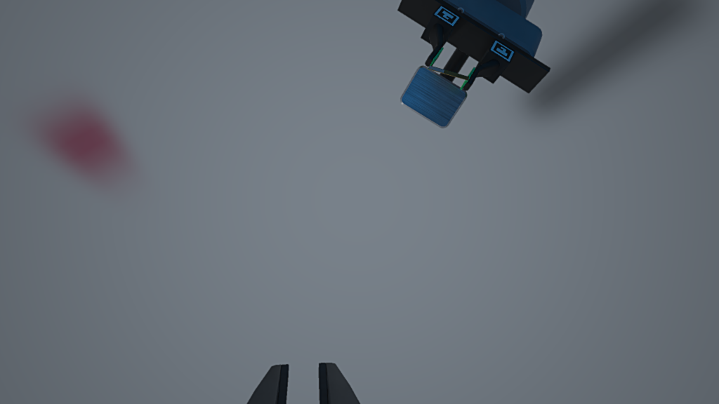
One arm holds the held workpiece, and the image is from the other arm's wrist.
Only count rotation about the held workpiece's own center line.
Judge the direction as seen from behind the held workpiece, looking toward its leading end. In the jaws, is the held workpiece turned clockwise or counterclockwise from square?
clockwise
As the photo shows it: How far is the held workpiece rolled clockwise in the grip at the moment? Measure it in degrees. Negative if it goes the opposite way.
-15
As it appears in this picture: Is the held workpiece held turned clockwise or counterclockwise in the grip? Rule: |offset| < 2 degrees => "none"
counterclockwise
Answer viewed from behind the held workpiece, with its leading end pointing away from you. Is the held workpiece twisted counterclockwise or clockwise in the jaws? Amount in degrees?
15 degrees clockwise
